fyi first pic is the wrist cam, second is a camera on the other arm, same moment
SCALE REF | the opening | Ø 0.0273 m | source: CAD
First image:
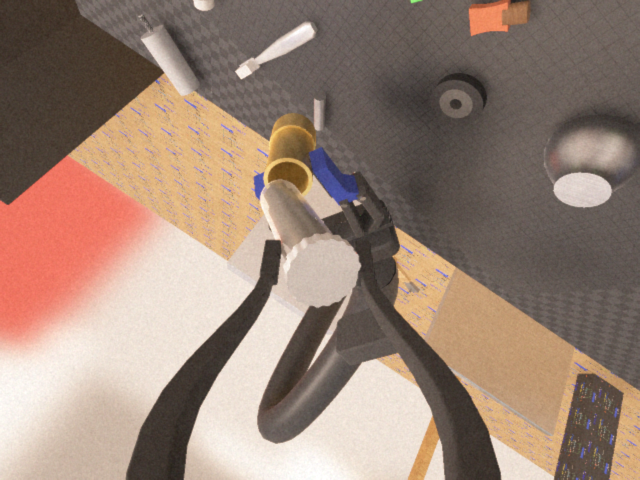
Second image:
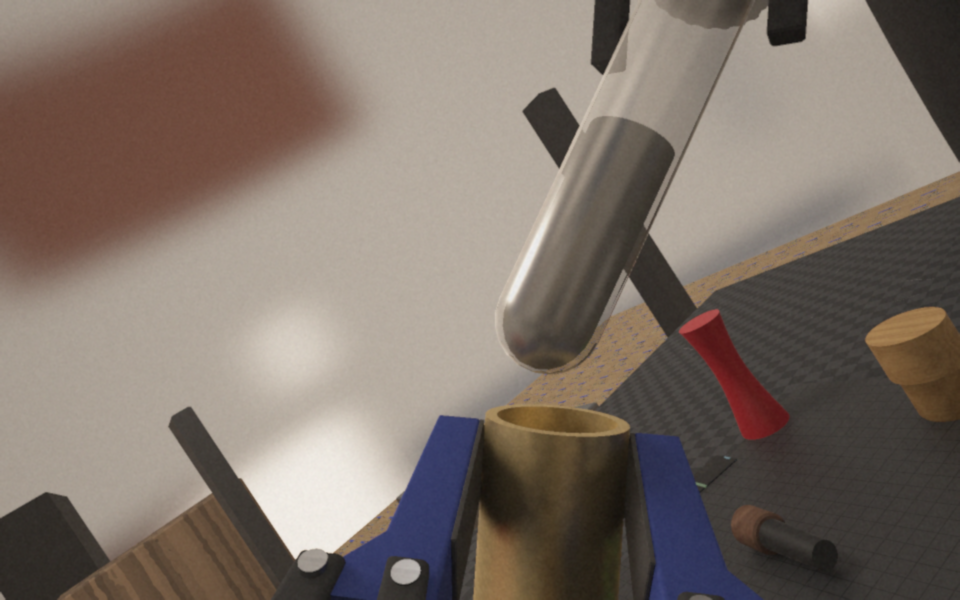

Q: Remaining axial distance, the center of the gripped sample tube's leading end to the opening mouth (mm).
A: 10.9 mm
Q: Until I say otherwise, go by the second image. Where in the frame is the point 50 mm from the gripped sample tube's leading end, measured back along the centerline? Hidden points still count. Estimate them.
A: [616, 172]
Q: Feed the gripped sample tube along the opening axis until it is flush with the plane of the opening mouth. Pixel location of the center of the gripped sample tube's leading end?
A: [523, 415]
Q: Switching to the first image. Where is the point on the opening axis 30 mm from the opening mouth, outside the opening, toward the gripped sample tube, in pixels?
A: [284, 205]
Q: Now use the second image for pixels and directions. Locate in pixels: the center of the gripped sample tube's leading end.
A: [526, 368]
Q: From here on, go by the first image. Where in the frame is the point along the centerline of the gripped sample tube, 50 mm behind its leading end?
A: [293, 222]
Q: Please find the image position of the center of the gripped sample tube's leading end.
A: [277, 193]
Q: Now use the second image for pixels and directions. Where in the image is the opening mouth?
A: [556, 418]
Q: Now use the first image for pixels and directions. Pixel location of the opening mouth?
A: [288, 180]
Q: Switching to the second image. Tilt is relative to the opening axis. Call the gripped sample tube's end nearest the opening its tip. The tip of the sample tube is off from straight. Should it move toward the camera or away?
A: away
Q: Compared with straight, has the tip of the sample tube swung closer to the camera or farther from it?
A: closer
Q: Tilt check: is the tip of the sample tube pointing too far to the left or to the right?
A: left
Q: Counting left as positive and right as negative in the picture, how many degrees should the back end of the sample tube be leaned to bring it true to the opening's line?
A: 21°
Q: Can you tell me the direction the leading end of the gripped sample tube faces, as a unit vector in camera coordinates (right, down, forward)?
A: [-0.42, 0.90, -0.05]
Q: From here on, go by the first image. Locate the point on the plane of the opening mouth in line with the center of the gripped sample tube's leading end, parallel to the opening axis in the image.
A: [278, 185]
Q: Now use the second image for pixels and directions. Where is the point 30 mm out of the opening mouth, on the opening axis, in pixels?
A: [565, 287]
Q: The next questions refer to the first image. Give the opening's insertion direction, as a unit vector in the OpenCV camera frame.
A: [-0.01, -0.64, 0.77]
